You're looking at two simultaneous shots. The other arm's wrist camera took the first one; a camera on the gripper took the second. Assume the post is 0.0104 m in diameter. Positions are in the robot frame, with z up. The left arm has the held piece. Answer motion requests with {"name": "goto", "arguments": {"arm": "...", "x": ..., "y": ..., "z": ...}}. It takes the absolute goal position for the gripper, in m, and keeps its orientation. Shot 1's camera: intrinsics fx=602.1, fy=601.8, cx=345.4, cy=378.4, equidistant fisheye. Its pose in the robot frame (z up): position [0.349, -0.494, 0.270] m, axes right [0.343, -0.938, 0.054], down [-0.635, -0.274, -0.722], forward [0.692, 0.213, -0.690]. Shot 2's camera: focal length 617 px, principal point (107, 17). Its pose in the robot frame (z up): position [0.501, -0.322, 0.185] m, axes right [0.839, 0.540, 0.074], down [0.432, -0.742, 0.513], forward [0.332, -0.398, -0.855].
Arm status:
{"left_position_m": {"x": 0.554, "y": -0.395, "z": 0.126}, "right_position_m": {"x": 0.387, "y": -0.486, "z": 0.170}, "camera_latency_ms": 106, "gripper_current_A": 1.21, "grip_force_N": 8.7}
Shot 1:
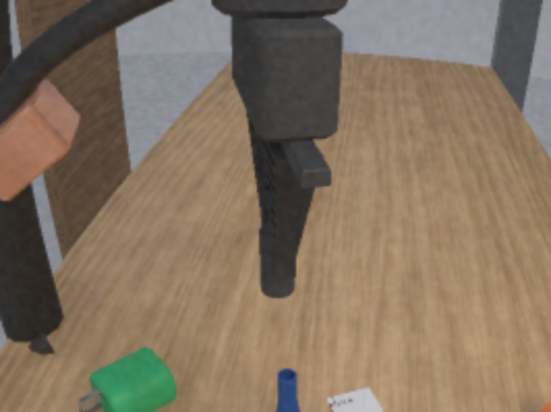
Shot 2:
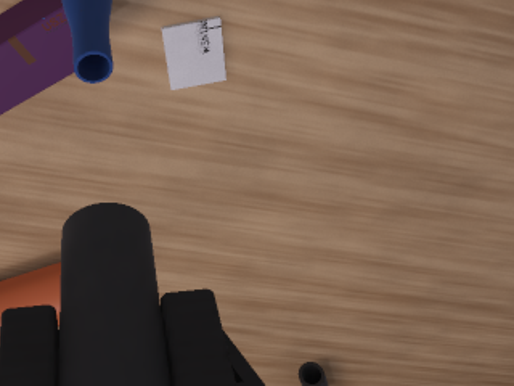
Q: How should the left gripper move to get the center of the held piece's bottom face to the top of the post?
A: {"name": "goto", "arguments": {"arm": "left", "x": 0.557, "y": -0.398, "z": 0.070}}
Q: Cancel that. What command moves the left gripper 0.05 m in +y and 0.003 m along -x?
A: {"name": "goto", "arguments": {"arm": "left", "x": 0.551, "y": -0.345, "z": 0.126}}
